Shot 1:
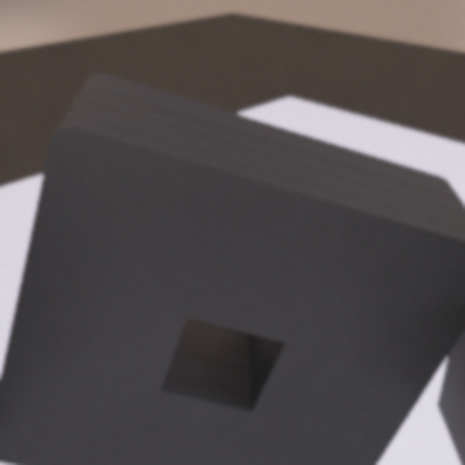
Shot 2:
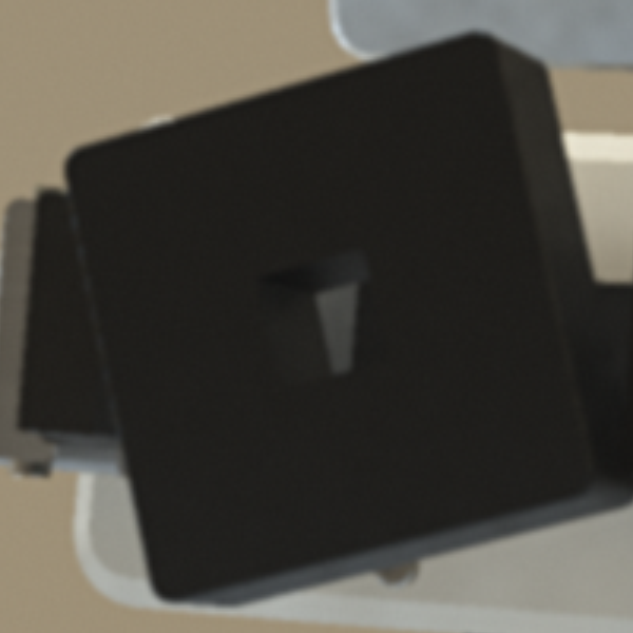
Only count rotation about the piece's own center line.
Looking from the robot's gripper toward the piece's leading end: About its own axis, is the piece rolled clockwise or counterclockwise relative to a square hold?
Clockwise
